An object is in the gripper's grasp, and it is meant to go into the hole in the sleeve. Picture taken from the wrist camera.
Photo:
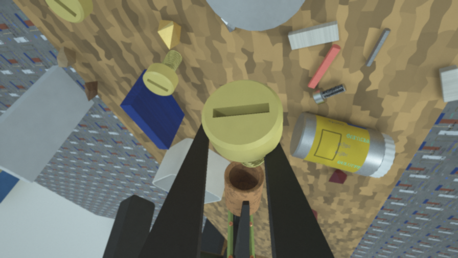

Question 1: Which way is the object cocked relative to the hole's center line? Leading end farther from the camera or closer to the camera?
farther

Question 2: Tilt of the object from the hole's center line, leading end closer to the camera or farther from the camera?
farther

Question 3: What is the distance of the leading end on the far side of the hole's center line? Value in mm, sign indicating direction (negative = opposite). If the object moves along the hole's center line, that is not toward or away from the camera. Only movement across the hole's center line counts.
+7.3

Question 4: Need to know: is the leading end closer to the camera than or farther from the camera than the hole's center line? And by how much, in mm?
7.3 mm farther

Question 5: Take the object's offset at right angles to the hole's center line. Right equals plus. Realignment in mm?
-4.0 mm

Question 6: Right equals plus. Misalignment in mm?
4.0 mm

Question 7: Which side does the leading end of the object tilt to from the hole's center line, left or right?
right
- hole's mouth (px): (244, 174)
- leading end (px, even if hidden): (252, 153)
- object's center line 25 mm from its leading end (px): (247, 137)
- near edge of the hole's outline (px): (242, 188)
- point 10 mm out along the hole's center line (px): (244, 166)
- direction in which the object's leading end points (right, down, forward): [0.17, 0.46, 0.87]
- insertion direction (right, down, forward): [0.00, 0.69, 0.72]
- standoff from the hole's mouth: 14.8 mm
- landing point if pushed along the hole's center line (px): (250, 166)
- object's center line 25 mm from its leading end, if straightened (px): (254, 127)
